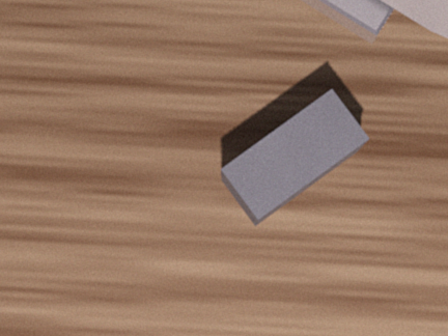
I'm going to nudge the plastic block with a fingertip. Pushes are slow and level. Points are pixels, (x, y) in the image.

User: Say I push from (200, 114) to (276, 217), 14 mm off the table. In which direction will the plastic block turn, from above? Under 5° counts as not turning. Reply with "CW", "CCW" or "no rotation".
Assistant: CCW
